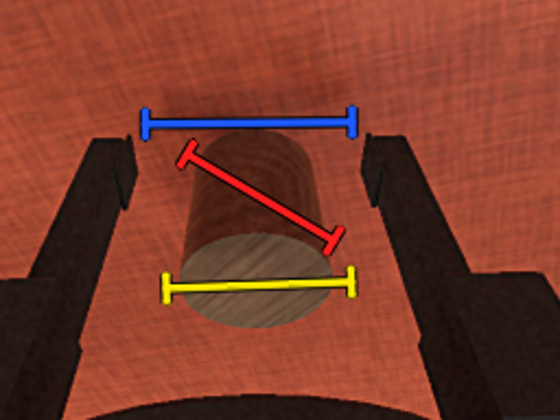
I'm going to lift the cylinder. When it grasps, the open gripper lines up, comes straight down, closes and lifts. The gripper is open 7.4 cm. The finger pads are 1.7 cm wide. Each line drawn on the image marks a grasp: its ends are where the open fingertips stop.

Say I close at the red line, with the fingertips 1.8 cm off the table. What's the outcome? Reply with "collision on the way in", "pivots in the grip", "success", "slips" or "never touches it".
success
